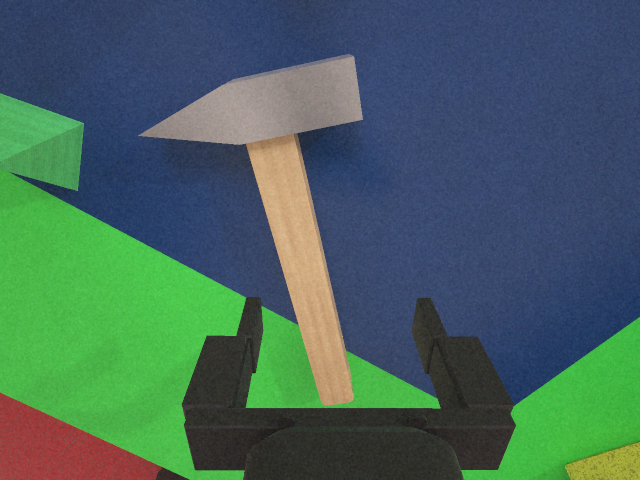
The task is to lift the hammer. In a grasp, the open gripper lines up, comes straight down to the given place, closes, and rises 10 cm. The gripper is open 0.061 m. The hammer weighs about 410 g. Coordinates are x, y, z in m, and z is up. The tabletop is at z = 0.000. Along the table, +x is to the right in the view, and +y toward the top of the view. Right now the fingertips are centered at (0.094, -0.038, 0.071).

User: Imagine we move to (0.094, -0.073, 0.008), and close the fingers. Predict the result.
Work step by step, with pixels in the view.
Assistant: Open fingertips: (280, 291) and (383, 291)
Their height above the table: 0.008 m
Way in: clear.
The fingers overlap it by 0.011 m from their tips.
Width at the pads: 0.027 m
Once gripped, the pads press on it about 10° from head-on.
Weight: about 410 g
Center of mass: (276, 129), 0.096 m horizontally from the middle of where it's gripped
That's more twist than the pads can resist.
Answer: It swings in the fingers, since they grip too far from its center of mass.
